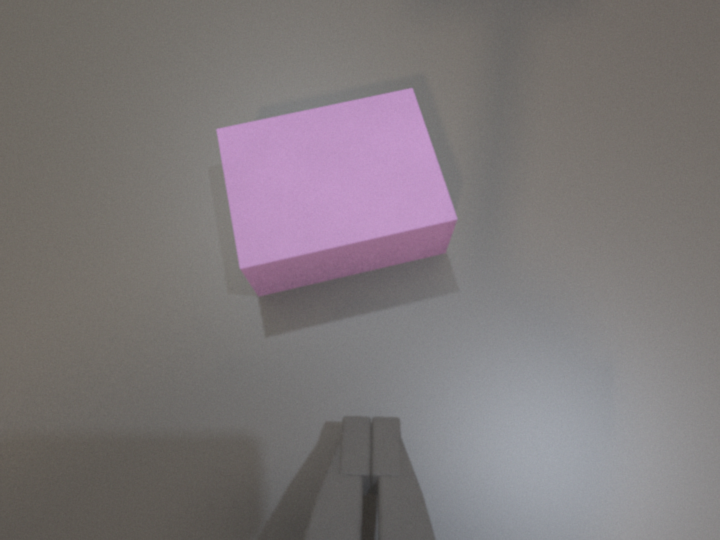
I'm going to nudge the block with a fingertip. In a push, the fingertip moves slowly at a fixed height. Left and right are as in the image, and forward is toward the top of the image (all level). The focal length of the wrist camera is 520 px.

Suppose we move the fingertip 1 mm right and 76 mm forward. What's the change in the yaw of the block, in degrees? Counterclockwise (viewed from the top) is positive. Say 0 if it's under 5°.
22
